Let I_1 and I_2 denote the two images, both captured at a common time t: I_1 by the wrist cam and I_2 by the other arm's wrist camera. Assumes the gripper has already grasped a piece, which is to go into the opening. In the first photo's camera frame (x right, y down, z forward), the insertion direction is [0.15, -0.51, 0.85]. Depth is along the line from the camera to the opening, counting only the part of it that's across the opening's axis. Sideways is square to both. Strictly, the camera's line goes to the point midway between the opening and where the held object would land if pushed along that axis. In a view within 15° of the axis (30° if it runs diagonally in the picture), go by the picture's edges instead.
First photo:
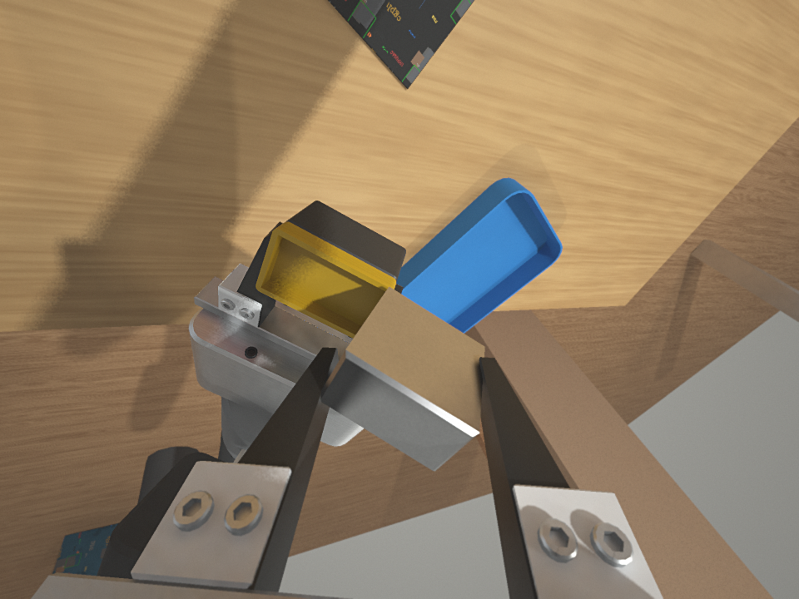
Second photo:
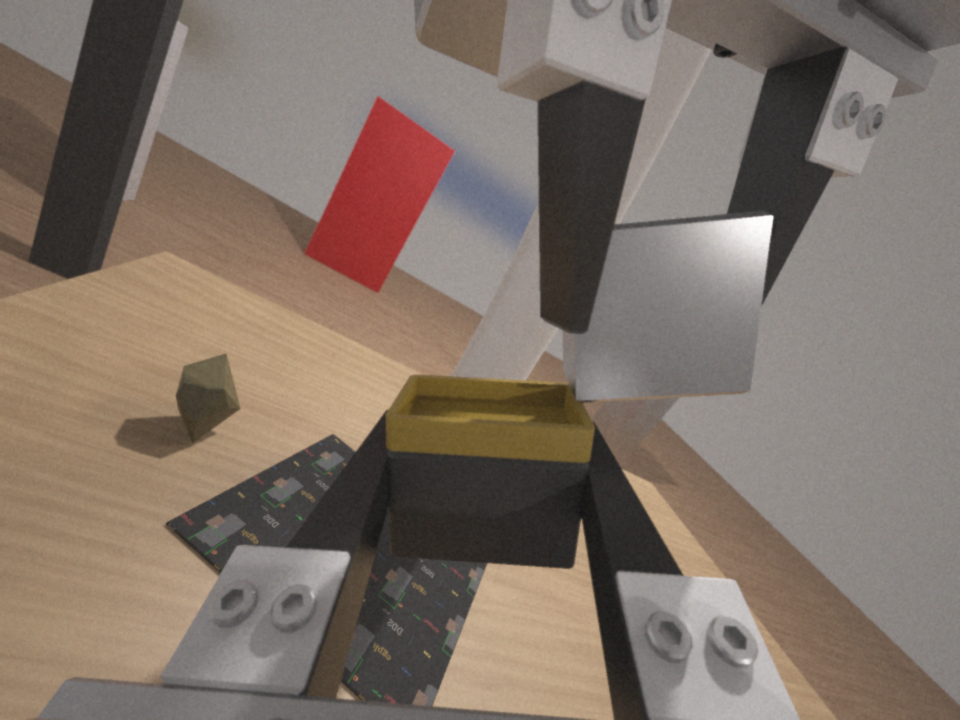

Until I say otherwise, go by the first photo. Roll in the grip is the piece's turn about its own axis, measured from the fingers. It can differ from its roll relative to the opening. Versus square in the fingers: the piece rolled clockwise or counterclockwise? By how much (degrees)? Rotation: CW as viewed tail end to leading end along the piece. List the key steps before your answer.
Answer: Across its leading end, its midline runs from [379, 308] to [465, 361]
Square in the fingers, that would run from [374, 326] to [473, 344]
So it's rolled about 27° clockwise
Answer: Clockwise, 27 deg
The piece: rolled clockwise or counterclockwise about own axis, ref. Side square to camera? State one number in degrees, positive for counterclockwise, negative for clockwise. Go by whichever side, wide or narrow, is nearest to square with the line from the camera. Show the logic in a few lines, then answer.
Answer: Across its leading end, its midline runs from [379, 308] to [465, 361]
Square to the camera, that would run from [375, 317] to [470, 353]
So it's rolled about 14° clockwise
Answer: -14
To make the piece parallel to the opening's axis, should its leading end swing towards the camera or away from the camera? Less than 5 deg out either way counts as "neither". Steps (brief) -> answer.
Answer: If it were straight, the piece would be seen about 37° from end-on
It's seen about 35° from end-on
Its tail end leans 37 - 35 = 2° towards the camera, so its leading end points away from the camera
Answer: neither
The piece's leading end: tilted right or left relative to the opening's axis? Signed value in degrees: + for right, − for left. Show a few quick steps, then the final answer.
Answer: Leading end at [422, 335]
30 mm back along its center line: [396, 407]
If it were straight, that would be at [411, 414]
The difference has a component of 16.8 px left
At about 4.38 px/mm, that's 16.8 / 4.38 = 3.8 mm
Its tail end leans asin(3.8 / 30) = 7° that way, so its leading end points right
Answer: +7
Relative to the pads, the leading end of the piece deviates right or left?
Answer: Right
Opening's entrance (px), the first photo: [322, 289]
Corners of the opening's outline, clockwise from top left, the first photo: [278, 234], [387, 292], [360, 337], [260, 287]
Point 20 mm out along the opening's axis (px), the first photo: [295, 327]
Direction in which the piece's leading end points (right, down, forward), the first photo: [0.26, -0.45, 0.86]
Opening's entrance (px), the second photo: [490, 398]
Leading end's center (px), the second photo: [646, 383]
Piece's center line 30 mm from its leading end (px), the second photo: [652, 238]
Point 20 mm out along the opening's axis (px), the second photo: [495, 303]
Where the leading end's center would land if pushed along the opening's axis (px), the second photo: [643, 398]
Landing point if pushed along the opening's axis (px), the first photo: [423, 328]
